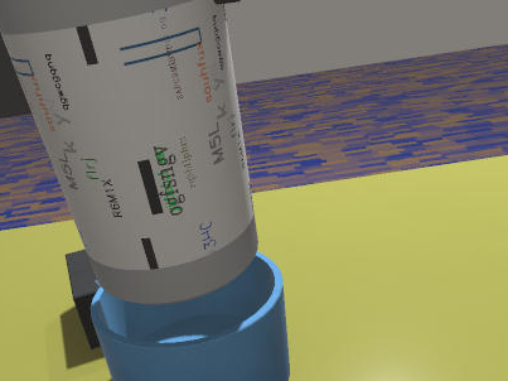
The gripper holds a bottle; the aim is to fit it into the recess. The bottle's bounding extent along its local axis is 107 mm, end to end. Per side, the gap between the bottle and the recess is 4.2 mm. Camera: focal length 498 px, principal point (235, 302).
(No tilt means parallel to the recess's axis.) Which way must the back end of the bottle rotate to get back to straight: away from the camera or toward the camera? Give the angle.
Away from the camera, 4°

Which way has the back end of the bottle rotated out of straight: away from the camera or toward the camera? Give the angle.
Toward the camera, 4°

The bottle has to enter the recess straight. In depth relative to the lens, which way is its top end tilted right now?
Toward the lens

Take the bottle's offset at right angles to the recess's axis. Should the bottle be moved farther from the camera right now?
Yes

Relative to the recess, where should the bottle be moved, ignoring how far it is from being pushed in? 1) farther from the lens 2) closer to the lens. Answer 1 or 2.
1

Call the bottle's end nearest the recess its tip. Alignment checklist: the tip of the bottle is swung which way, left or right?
right

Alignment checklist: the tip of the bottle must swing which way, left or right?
left

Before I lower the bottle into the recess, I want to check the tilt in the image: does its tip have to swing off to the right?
No
